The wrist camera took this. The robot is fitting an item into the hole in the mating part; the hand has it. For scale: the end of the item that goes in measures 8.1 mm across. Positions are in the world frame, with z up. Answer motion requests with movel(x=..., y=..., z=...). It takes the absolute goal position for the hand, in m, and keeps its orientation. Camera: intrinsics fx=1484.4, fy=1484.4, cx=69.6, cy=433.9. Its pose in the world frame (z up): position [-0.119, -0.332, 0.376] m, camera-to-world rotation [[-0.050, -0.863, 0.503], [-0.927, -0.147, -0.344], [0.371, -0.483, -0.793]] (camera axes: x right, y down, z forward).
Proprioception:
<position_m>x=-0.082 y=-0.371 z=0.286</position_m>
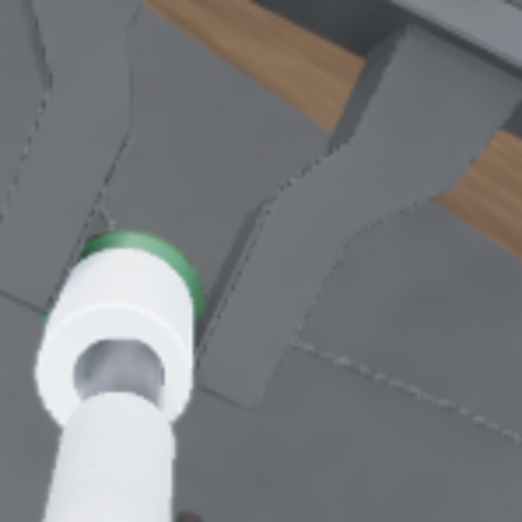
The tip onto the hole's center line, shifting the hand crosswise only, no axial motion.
movel(x=-0.082, y=-0.370, z=0.285)
